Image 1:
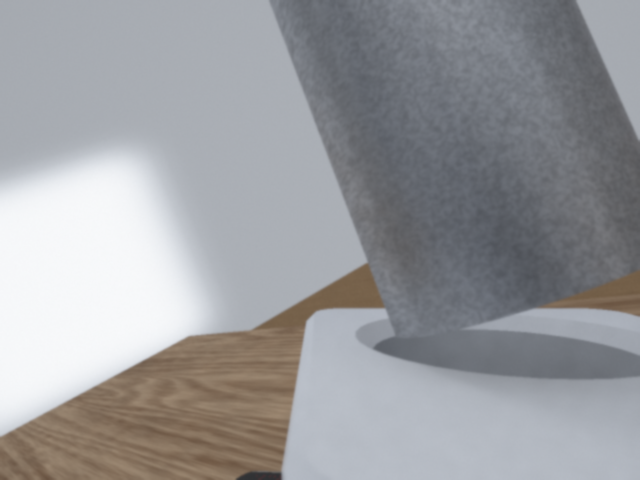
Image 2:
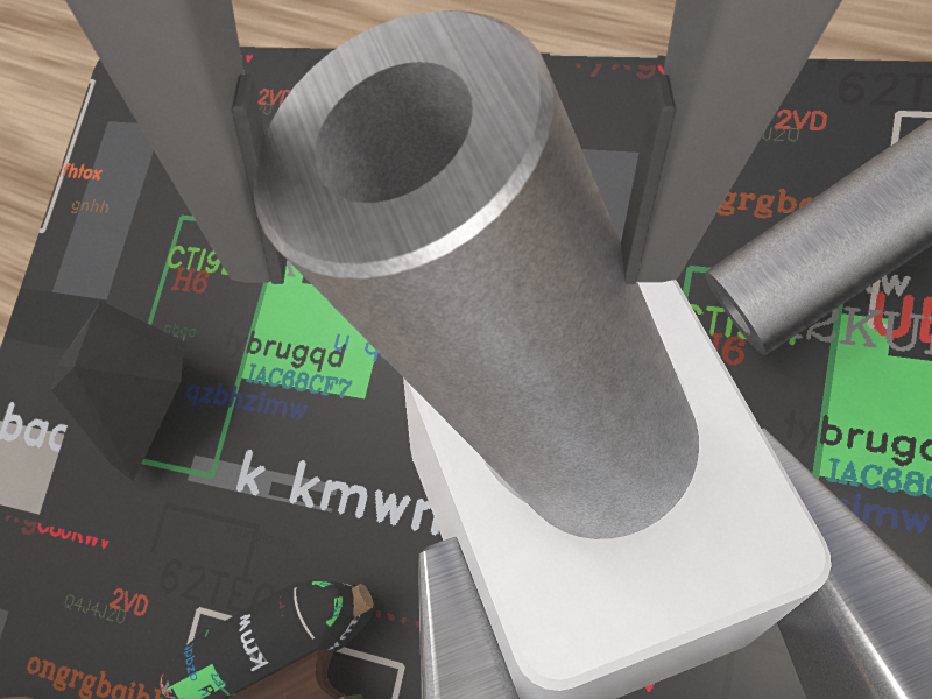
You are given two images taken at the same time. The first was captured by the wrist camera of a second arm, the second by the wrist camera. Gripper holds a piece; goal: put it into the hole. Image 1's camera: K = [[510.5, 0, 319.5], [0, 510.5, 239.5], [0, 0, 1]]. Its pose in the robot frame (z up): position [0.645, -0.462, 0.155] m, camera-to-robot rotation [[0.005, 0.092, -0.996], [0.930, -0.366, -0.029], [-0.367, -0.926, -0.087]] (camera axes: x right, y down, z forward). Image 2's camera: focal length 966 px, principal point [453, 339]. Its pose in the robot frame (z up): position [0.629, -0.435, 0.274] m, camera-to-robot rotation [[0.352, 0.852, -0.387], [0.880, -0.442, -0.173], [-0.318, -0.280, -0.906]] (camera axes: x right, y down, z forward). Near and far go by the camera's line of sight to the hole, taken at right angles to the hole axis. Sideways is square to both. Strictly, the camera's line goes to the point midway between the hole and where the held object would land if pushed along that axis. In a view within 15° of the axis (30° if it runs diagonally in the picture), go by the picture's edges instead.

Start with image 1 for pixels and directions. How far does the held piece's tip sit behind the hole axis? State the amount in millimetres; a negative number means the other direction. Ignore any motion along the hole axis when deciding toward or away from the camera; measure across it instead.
-8
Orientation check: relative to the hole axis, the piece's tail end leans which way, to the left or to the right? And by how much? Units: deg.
21.3° left
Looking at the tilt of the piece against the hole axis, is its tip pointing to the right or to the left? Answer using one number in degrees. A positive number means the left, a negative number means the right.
-21.3
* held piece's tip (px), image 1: [525, 288]
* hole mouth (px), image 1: [504, 336]
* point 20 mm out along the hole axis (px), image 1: [505, 159]
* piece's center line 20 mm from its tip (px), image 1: [448, 101]
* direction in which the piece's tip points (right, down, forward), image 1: [0.34, 0.93, -0.10]
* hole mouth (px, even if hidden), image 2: [581, 413]
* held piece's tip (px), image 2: [603, 447]
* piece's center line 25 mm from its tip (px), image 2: [554, 373]
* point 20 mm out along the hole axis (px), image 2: [598, 350]
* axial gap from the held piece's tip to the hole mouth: 6 mm
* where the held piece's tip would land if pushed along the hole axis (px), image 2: [597, 463]
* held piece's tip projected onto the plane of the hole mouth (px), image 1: [524, 354]
